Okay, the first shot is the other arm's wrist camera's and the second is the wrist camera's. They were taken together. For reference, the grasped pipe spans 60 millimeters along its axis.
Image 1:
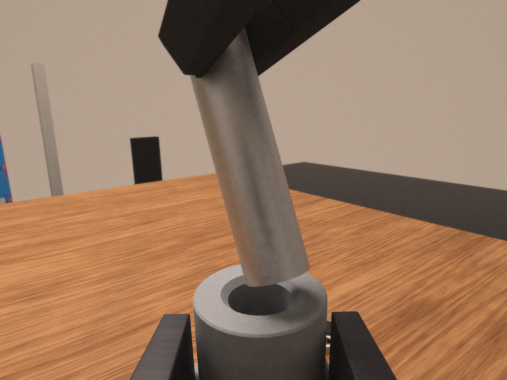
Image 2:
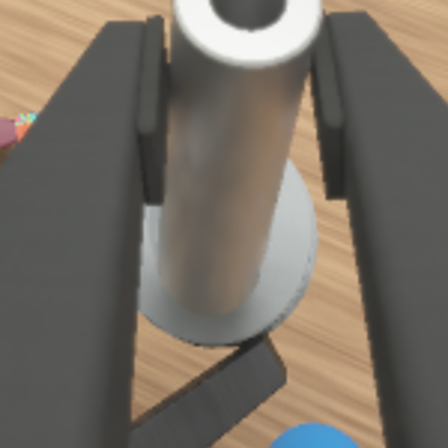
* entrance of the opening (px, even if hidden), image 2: (209, 224)
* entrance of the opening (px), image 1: (259, 291)
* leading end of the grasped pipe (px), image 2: (208, 259)
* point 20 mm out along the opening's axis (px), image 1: (257, 204)
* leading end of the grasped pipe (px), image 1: (277, 274)
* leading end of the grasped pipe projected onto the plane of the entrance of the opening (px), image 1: (278, 297)
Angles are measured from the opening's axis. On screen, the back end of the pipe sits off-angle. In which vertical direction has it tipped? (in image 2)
Up
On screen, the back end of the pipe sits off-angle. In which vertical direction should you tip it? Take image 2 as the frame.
Down
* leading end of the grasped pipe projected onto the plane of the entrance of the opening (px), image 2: (210, 260)
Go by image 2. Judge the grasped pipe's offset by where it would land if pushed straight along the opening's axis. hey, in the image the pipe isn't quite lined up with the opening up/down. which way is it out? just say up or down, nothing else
down
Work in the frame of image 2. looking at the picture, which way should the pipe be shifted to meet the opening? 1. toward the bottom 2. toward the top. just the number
2
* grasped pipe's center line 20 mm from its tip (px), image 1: (252, 182)
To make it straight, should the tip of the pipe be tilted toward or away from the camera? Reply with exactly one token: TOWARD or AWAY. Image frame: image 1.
AWAY
